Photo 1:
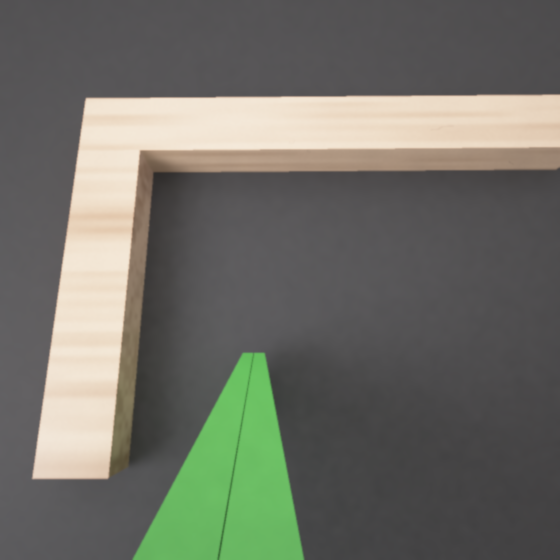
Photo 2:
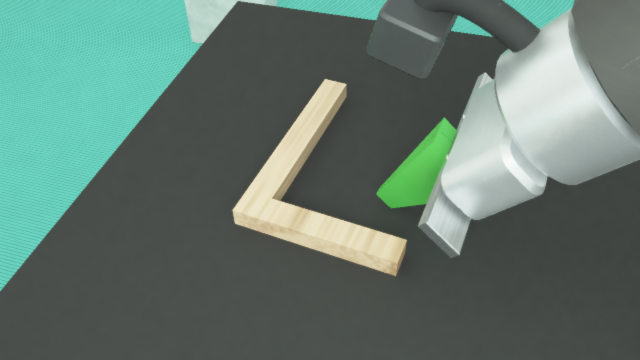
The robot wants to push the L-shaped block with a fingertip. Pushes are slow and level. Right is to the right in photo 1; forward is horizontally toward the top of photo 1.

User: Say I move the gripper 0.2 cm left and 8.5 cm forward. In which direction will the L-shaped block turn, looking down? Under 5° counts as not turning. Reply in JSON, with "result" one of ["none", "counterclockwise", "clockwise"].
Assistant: {"result": "none"}

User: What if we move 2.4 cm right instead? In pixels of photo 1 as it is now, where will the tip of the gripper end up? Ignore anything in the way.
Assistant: (349, 371)

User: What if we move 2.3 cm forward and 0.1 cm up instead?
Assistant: (255, 281)

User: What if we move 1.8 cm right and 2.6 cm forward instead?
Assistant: (324, 273)
